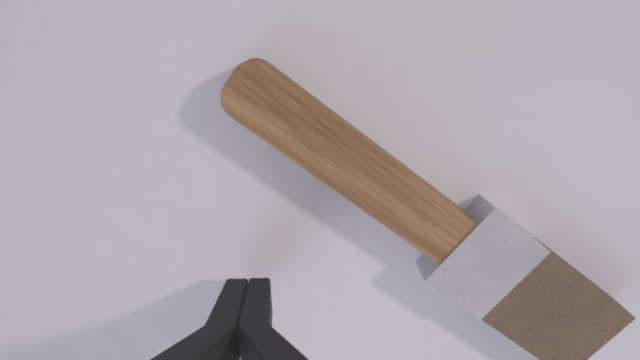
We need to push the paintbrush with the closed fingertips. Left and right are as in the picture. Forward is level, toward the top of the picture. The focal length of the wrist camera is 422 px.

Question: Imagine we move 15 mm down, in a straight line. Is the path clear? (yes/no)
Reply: no
